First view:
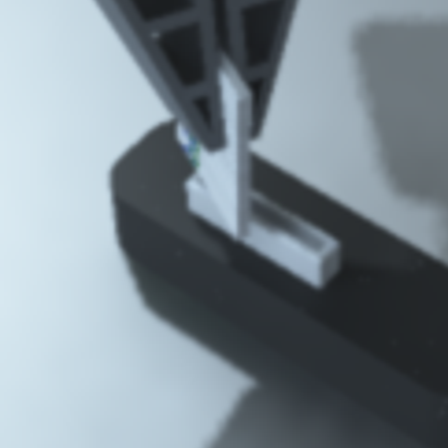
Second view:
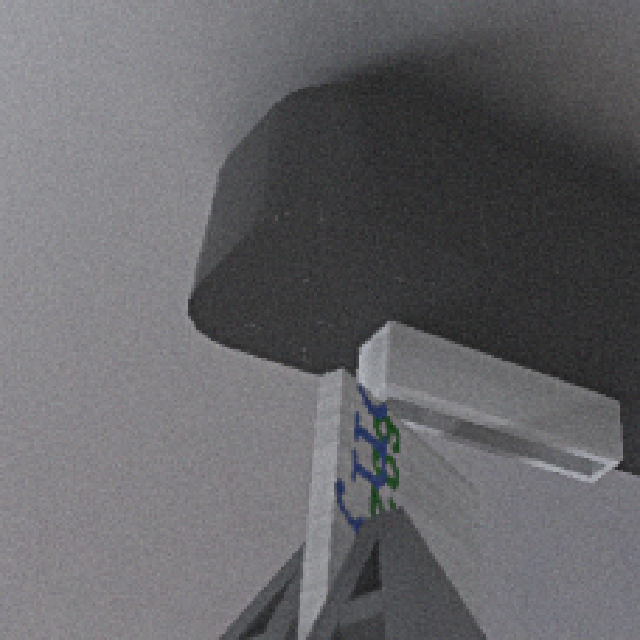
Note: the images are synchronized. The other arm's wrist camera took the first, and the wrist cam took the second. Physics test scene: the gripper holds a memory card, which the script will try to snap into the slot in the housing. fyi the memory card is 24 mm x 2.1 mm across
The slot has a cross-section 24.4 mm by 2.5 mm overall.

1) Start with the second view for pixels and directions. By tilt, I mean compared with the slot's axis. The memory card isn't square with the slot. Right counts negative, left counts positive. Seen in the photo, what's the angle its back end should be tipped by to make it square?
2.1°
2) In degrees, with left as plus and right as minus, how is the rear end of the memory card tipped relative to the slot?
-2.1°
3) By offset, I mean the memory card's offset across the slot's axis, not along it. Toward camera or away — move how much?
3.5 mm away from the camera.
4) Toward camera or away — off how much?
3.5 mm toward the camera.
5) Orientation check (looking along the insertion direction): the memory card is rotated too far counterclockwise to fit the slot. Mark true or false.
False
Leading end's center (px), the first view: (212, 186)
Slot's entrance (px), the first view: (261, 210)
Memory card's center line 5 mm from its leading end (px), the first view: (212, 165)
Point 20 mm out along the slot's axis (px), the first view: (258, 125)
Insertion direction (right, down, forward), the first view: [0.08, 0.71, 0.70]
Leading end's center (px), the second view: (405, 435)
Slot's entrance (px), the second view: (496, 439)
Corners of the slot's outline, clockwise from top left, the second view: (373, 410), (389, 396), (606, 464), (590, 476)
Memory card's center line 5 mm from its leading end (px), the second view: (403, 487)
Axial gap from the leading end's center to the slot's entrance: 0.0012 m
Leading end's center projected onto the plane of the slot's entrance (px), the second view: (406, 422)
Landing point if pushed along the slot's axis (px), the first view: (213, 191)
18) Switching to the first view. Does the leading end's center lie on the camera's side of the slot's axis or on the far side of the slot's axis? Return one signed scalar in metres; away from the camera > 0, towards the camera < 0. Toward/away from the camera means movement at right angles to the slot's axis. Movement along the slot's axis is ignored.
0.0045
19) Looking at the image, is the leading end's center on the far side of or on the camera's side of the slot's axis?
Far side
